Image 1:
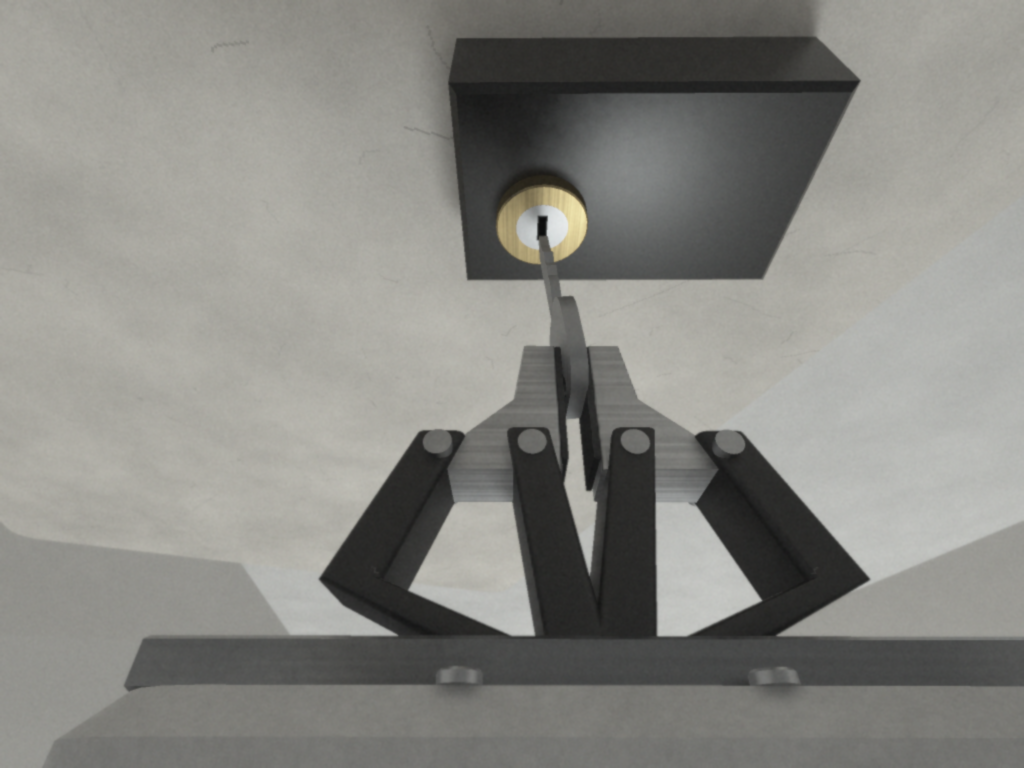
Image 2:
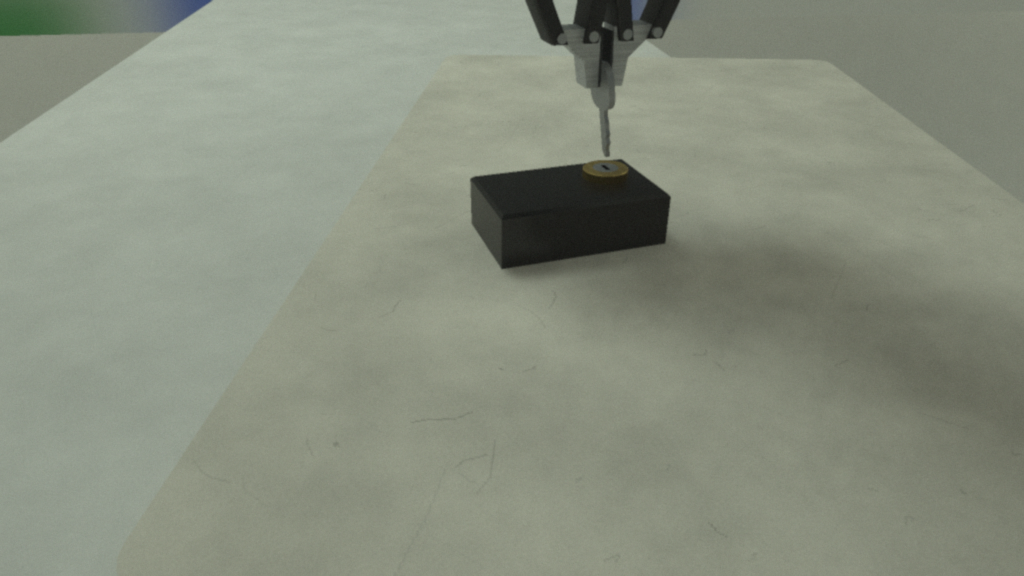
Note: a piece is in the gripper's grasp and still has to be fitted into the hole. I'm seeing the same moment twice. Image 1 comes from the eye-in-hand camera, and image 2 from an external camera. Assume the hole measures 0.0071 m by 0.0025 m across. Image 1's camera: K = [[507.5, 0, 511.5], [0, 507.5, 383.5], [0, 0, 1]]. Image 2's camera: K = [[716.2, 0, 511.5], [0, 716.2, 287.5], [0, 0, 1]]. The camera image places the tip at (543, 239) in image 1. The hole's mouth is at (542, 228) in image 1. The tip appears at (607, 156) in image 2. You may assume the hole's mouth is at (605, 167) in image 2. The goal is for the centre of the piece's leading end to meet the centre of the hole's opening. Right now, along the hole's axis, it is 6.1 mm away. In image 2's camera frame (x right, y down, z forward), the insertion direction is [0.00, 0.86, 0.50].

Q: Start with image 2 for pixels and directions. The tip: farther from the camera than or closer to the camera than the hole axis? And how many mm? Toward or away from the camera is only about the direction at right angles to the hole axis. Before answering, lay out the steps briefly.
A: Image 2: tip at (607, 156), hole at (605, 167)
Image 1: tip at (543, 239), hole at (542, 228)
Let g be the gap along the axis, d the offset away from image 2's camera, and s the offset to the right in image 2
s ≈ 0.5 mm
In image 2 it looks 5.4 mm out along the axis: 0.94 g + 0.35 d = 5.4
In image 1 it looks 0.1 mm across the axis (right is positive): -0.52 d - 0.85 s = 0.1
Solving: g = 6.1 mm, d = -1.0 mm
Answer: 1.0 mm closer
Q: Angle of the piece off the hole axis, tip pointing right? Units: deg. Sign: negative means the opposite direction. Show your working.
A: Tip at (607, 156)
30 mm back along its center line: (602, 95)
If it were straight, that would be at (611, 95)
The difference has a component of 8.6 px left
At about 2.14 px/mm, that's 8.6 / 2.14 = 4.0 mm
Its back end leans asin(4.0 / 30) = 8° that way, so its tip points right
Answer: 8
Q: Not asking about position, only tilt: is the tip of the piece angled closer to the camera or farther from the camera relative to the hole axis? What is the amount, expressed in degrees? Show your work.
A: If it were straight, the piece would be seen about 70° from end-on
It's seen about 73° from end-on
Its back end leans 73 - 70 = 3° farther from the camera, so its tip points closer to the camera
Answer: 3 degrees closer
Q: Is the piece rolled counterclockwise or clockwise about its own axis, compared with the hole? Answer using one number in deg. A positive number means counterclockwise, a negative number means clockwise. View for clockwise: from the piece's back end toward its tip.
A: 0
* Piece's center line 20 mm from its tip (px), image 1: (555, 303)
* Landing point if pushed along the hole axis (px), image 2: (606, 168)
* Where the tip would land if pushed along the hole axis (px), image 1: (542, 224)
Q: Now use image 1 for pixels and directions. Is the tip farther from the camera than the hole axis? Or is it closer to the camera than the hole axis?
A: Closer
